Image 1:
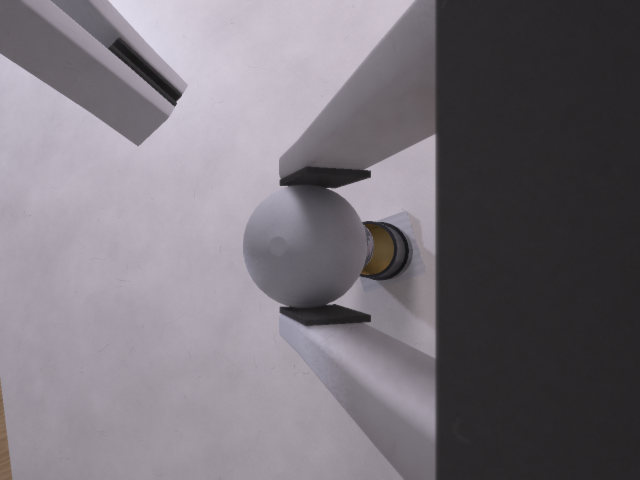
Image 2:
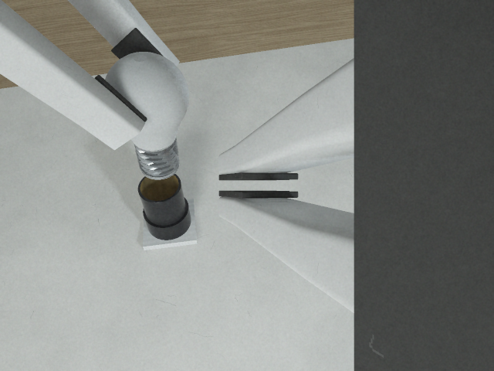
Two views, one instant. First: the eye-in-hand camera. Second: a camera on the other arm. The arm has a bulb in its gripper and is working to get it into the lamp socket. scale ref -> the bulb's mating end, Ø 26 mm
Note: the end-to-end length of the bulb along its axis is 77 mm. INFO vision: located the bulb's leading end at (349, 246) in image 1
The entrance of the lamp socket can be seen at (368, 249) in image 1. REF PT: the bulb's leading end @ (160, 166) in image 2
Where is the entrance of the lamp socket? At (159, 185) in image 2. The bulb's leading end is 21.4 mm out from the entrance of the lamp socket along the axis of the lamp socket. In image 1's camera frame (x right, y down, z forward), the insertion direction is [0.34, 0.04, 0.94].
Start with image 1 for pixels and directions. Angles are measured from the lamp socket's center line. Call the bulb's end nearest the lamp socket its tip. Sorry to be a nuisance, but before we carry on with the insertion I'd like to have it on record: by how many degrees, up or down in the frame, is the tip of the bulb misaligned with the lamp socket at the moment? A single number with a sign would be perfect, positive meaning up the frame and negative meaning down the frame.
+2°
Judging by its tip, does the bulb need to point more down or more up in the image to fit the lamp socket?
down
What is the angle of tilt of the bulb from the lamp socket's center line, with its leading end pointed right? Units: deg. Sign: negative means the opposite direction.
2
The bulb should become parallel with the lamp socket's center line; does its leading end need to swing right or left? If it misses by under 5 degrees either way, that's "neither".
neither
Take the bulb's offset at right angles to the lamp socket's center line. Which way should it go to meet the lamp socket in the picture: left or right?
Right
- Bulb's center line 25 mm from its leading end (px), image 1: (331, 246)
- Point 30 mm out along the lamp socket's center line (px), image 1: (353, 246)
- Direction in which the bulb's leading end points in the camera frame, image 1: [0.37, 0.00, 0.93]
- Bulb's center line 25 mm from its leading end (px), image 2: (154, 137)
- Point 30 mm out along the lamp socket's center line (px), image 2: (151, 155)
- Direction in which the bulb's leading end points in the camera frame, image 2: [-0.03, 0.67, 0.74]
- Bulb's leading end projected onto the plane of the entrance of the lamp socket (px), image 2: (165, 187)
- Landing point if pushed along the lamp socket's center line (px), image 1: (360, 248)
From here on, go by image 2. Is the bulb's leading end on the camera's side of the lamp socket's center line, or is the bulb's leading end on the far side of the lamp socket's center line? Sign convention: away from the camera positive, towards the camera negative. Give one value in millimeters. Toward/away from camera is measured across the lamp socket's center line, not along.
-2.8
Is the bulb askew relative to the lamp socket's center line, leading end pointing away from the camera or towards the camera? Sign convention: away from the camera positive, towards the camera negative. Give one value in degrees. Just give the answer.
-1
